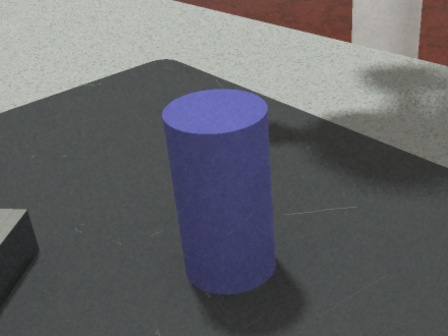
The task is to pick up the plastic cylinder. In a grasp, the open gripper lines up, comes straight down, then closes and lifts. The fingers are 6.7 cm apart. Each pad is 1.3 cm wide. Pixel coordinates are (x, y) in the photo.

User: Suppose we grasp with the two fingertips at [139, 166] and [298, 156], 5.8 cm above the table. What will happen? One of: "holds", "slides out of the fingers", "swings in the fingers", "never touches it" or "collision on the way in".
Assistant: holds
